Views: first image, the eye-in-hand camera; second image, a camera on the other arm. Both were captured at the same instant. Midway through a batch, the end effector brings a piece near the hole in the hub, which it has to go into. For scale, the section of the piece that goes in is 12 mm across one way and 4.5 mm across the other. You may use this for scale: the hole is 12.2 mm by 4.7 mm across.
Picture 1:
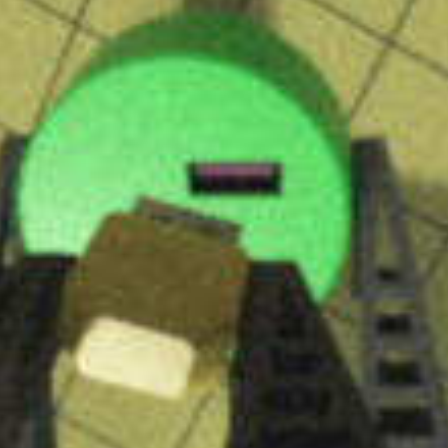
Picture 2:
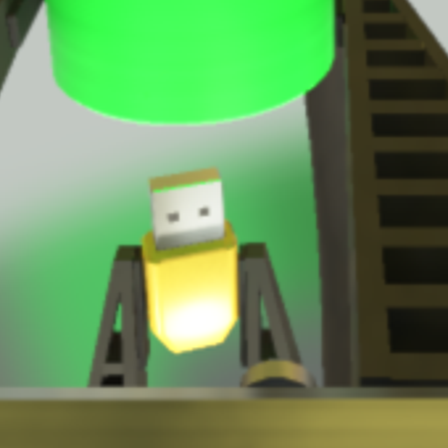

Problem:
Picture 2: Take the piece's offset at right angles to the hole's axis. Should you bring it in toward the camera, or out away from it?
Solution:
In toward the camera
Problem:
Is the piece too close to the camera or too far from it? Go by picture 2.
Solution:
Too far
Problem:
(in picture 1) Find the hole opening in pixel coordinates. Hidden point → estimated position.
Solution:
(235, 179)
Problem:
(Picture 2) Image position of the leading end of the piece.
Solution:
(184, 178)
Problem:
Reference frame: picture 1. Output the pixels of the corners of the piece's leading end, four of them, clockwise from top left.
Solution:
(137, 191), (245, 223), (234, 260), (127, 229)
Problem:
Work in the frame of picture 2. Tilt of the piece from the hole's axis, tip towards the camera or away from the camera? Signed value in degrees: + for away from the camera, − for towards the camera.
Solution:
0
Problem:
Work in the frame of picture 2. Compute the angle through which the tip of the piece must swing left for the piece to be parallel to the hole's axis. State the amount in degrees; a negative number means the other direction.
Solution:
-1
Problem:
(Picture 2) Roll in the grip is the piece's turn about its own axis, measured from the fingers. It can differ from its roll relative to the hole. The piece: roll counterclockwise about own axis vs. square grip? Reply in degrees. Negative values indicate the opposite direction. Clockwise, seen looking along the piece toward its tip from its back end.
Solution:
-15
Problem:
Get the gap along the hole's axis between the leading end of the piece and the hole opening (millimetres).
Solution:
26.8
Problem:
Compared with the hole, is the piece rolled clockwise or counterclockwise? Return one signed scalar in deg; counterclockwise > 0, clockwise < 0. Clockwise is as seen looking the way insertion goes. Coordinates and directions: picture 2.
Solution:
-17
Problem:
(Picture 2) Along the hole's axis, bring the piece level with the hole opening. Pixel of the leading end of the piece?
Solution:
(176, 34)
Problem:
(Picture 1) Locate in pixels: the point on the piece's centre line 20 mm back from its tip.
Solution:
(157, 299)
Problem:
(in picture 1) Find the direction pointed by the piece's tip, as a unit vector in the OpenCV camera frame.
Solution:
[0.01, -0.38, 0.92]
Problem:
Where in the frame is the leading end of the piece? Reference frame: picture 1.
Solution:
(186, 226)
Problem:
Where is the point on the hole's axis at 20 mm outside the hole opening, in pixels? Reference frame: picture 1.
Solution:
(218, 236)
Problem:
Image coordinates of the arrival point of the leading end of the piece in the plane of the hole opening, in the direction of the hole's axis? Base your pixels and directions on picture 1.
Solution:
(212, 150)
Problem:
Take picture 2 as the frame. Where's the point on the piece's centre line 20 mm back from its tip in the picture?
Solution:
(191, 276)
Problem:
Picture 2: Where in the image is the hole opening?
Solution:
(156, 44)
